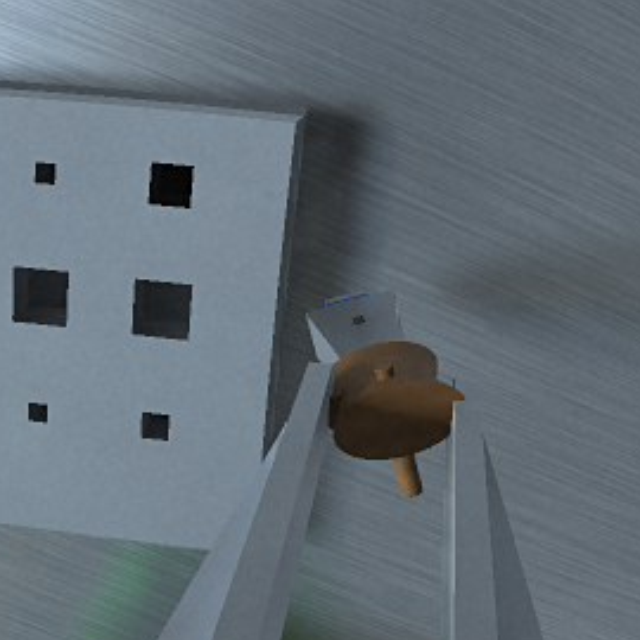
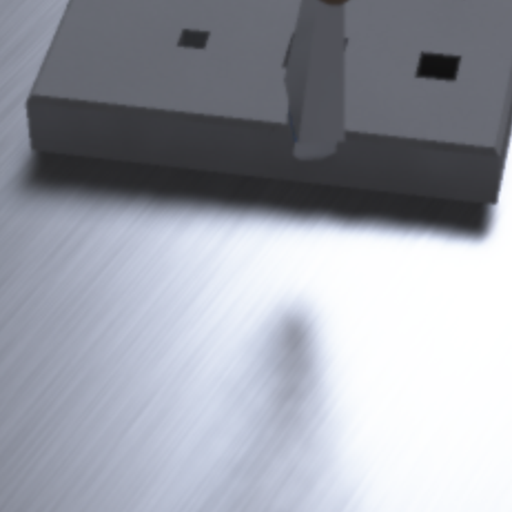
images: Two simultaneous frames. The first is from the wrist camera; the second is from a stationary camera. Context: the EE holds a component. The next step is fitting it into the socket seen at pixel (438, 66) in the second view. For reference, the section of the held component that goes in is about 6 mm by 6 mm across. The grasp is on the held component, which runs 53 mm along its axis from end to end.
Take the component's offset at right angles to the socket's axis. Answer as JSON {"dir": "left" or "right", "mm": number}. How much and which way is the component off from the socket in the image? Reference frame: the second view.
{"dir": "left", "mm": 18.9}
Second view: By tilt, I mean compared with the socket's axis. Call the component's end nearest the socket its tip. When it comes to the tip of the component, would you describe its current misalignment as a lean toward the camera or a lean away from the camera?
Away
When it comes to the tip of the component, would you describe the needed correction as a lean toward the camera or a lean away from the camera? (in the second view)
Toward
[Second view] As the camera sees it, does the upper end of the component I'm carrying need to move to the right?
No
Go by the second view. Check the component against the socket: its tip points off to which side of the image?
Left
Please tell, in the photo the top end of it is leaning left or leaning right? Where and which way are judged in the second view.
right
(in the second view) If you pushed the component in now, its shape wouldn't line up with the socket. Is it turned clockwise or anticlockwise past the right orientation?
It's turned anticlockwise past it.
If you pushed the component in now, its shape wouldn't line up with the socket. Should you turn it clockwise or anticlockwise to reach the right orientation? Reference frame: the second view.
Turn it clockwise.
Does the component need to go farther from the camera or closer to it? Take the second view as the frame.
Farther from the camera, by 24.8 mm.
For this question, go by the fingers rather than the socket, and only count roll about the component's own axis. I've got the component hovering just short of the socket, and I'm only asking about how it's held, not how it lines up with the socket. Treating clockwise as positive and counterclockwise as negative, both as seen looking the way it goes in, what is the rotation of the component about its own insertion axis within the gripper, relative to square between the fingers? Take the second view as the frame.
-20°
